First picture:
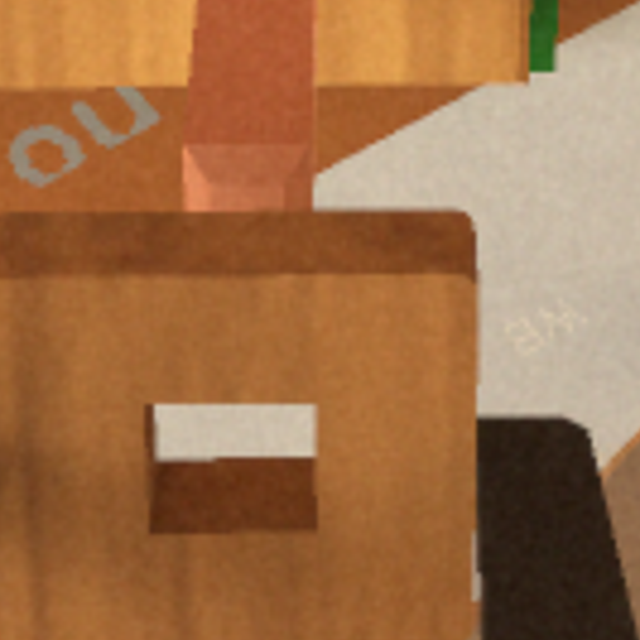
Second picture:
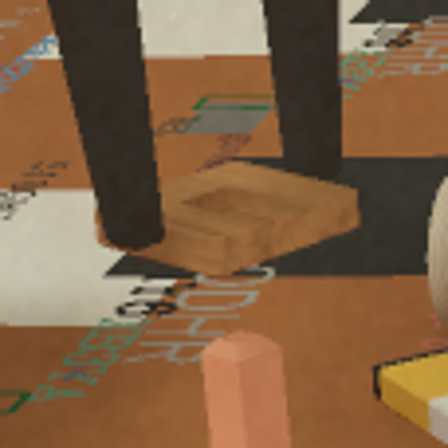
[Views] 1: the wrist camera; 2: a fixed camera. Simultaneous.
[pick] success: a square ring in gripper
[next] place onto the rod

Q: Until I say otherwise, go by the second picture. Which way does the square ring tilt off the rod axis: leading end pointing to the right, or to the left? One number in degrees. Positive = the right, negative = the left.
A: 0
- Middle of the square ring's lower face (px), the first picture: (235, 395)
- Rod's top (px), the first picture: (247, 214)
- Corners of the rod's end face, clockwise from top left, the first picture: (209, 185), (283, 184), (284, 242), (211, 243)
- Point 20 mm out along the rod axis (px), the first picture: (231, 484)
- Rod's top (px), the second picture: (239, 337)
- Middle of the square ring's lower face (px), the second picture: (228, 235)
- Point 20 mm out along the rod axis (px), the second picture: (224, 192)
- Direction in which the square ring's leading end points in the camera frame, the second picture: [0.07, 0.95, 0.31]
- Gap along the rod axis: 14.1 mm
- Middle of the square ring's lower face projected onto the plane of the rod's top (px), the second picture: (239, 337)
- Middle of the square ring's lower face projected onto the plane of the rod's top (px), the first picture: (246, 213)
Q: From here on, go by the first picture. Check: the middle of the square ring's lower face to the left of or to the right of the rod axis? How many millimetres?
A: 0.1 mm left
